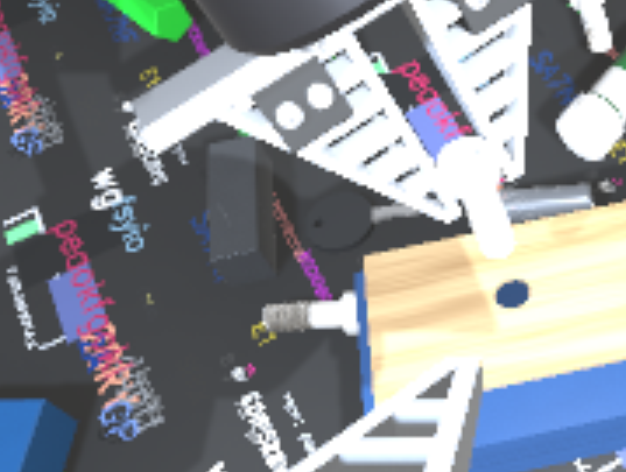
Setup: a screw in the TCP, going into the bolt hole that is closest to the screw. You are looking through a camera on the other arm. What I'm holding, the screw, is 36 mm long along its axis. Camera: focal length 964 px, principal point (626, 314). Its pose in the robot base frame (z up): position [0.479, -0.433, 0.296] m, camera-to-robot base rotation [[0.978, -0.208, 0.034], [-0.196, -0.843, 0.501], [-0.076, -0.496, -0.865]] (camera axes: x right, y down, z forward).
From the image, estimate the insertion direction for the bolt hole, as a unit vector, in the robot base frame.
[0.00, 0.00, -1.00]
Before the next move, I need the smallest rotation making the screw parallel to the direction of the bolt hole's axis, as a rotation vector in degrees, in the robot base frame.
[6, 2, 0]
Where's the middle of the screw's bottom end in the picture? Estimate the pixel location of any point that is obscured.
(498, 245)
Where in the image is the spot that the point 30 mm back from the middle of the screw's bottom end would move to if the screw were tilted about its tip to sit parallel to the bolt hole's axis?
(476, 180)
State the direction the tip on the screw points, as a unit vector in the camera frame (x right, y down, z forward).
[0.13, 0.57, 0.81]
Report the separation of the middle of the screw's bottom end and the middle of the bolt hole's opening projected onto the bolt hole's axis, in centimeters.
2.61 cm
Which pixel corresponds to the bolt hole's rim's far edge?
(507, 278)
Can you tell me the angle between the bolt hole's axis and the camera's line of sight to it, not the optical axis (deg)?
33 degrees
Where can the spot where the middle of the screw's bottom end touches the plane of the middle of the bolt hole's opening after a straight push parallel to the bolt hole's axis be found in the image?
(515, 293)
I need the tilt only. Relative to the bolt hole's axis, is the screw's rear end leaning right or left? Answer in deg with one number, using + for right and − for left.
-1
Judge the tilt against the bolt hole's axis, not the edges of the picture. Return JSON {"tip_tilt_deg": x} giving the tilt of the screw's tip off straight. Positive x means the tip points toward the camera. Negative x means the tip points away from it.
{"tip_tilt_deg": 6}
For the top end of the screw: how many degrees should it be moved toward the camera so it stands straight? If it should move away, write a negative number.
+6°
